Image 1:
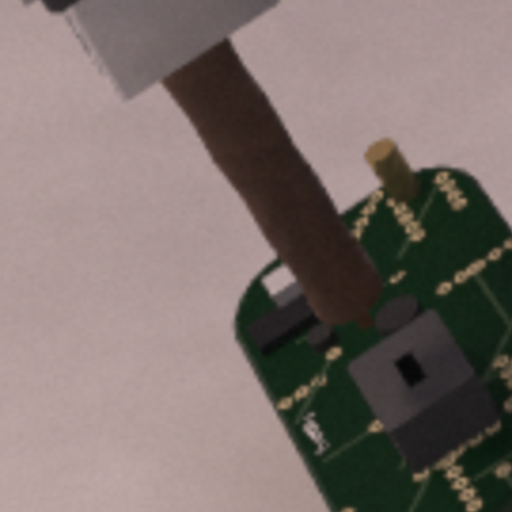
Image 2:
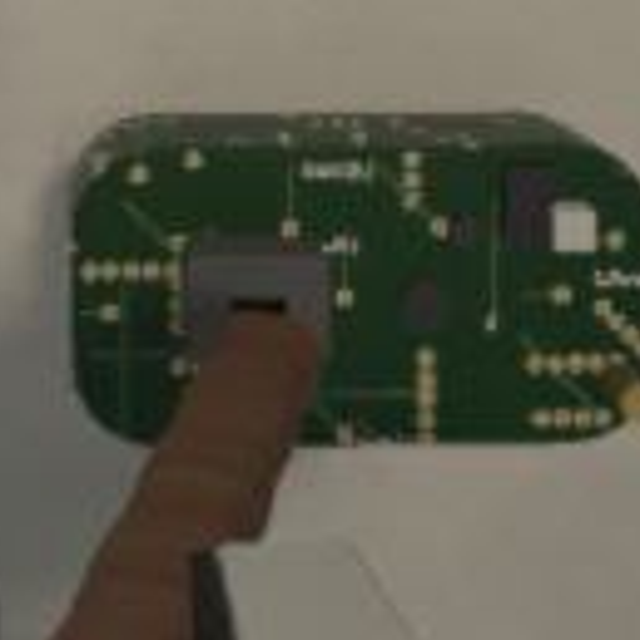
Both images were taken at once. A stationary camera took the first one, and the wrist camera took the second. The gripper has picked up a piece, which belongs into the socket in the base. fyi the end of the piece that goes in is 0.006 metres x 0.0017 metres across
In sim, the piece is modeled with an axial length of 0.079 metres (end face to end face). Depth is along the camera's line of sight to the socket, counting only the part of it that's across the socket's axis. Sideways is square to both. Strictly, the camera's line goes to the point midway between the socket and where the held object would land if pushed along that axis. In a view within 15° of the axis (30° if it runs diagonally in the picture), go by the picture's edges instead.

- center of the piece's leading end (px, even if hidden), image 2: [278, 332]
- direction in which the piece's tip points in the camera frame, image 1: [0.34, 0.55, 0.76]

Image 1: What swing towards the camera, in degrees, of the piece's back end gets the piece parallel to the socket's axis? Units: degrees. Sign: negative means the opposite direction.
-18.3

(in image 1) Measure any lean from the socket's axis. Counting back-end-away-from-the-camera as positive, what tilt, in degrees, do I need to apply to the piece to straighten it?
18.3 degrees
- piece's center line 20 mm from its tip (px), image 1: [299, 220]
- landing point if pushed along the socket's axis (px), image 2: [264, 300]
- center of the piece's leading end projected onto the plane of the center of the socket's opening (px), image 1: [400, 372]
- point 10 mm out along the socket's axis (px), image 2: [271, 340]
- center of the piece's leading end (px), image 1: [359, 311]

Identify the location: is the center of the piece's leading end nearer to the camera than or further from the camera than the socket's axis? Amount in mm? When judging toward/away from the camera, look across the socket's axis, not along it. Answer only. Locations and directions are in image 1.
1 mm further

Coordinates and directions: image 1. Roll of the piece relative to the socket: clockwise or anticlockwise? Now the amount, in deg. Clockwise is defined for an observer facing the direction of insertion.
1.5° clockwise
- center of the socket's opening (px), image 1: [410, 369]
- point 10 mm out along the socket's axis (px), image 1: [370, 311]
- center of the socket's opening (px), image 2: [258, 309]
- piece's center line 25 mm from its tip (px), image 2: [235, 428]
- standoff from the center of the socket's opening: 10 mm
